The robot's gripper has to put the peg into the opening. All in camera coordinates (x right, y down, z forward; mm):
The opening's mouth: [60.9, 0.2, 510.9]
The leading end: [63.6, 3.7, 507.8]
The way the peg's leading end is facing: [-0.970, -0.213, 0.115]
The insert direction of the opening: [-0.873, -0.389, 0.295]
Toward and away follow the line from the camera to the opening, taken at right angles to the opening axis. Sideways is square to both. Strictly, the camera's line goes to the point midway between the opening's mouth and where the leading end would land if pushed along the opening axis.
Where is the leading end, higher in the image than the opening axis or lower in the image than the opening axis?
lower

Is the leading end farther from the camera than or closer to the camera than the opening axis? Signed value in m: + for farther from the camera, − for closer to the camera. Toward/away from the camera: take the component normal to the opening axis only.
-0.0019

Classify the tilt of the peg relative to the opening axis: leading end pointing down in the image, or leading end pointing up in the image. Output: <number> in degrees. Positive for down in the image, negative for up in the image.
+11.1

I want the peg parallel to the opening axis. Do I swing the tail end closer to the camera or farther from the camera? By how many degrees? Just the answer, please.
closer, 11.0°
